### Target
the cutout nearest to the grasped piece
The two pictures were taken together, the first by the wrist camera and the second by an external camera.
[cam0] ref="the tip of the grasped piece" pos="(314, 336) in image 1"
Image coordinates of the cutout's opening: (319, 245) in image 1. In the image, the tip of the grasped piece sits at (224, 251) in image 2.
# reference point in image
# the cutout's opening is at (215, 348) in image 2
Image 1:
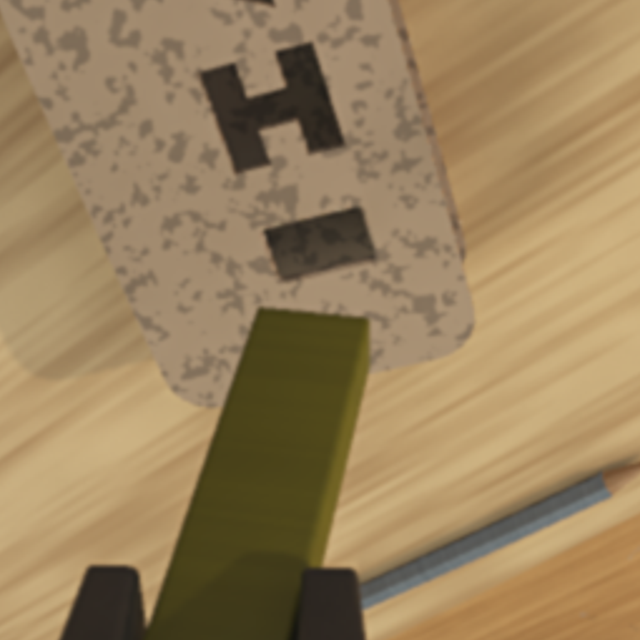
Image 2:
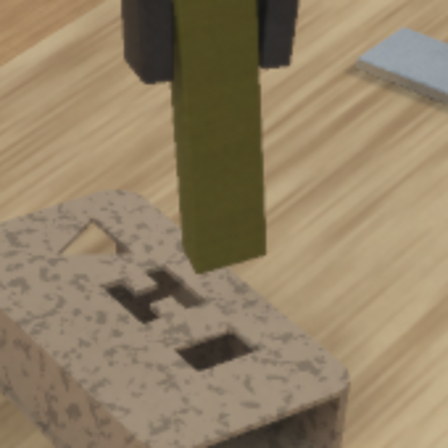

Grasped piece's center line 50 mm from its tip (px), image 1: (250, 555)
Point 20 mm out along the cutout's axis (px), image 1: (316, 301)
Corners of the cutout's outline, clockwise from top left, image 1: (260, 231), (360, 206), (377, 259), (279, 282)
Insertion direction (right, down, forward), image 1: [0.00, -0.63, 0.78]
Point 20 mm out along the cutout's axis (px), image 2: (221, 287)
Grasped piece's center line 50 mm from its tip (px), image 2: (216, 101)
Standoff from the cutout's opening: 31.3 mm
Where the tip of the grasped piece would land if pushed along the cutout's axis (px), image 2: (215, 348)
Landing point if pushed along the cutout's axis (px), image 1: (319, 245)
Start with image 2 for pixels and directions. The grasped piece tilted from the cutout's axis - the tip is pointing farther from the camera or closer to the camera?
Farther
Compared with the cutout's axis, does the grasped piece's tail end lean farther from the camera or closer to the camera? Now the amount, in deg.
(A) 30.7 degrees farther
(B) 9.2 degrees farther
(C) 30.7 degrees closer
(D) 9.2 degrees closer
D
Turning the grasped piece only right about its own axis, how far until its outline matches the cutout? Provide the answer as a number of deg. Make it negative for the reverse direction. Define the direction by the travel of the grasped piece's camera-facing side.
+15.5
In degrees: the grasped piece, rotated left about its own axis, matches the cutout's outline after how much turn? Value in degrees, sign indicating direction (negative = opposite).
-15.5
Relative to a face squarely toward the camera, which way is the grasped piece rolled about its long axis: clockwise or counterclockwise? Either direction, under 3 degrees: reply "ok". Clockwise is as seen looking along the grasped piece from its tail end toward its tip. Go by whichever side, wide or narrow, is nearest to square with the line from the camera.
Counterclockwise
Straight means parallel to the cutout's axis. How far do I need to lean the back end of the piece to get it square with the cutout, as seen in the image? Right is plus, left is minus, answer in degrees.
6.5°
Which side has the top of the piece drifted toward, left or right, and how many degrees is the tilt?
Left, 6.5°
